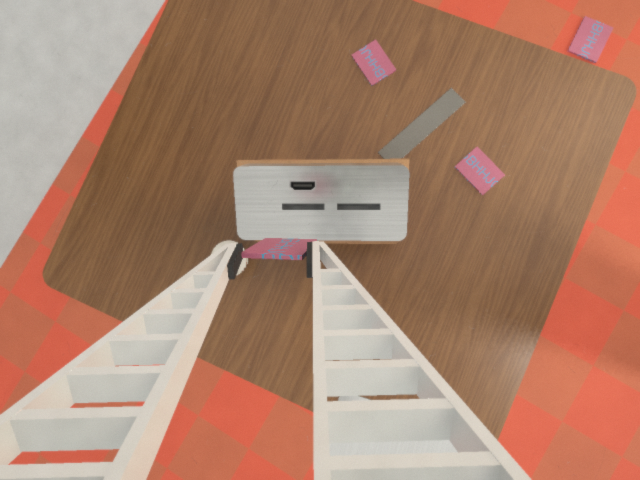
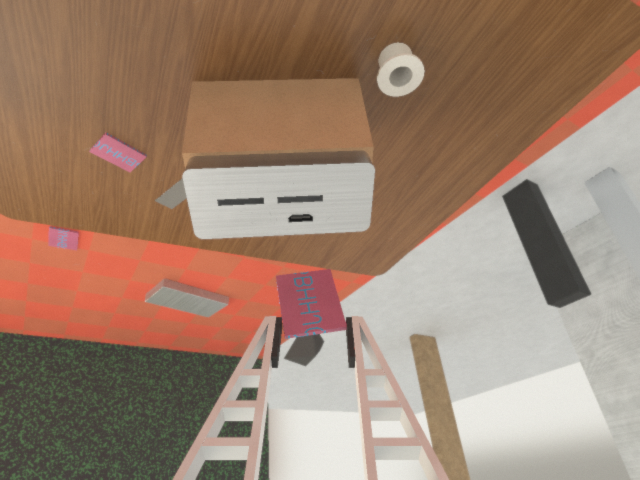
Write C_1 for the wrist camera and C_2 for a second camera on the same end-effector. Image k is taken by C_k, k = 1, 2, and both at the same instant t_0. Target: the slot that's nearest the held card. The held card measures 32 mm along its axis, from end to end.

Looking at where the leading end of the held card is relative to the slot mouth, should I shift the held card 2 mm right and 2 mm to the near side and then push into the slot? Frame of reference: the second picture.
No. That move goes the wrong way. Swing the held card's tail end 5° left and 5° to the near side, pivoting on its leading end. Move the held card 2 mm right and 2 mm to the far side. Then guide it straight in.
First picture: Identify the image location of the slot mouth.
[303, 206]
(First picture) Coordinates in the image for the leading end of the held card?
[291, 240]
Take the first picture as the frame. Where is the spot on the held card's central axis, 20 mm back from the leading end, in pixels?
[279, 249]
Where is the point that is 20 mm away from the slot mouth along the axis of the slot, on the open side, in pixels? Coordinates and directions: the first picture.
[299, 213]
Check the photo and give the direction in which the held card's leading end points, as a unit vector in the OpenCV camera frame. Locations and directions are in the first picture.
[0.17, -0.18, 0.97]
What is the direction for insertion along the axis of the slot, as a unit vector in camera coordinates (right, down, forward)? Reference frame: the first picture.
[0.07, -0.27, 0.96]
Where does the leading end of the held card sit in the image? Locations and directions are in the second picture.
[303, 273]
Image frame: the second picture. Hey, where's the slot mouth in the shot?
[300, 199]
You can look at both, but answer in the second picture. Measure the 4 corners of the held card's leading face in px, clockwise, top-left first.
[275, 275], [330, 268], [330, 271], [276, 278]
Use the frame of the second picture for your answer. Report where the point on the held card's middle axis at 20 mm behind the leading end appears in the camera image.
[311, 308]
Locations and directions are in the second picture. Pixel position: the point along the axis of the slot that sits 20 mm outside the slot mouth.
[302, 218]
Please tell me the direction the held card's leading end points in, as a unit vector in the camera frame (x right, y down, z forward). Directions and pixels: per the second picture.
[-0.18, -0.65, 0.74]
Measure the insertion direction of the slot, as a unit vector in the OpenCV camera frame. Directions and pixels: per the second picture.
[-0.09, -0.58, 0.81]
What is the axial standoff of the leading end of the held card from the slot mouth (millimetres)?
68
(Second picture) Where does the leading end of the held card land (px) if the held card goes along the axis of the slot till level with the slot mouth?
[296, 196]
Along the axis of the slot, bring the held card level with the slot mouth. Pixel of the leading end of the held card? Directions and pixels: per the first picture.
[306, 210]
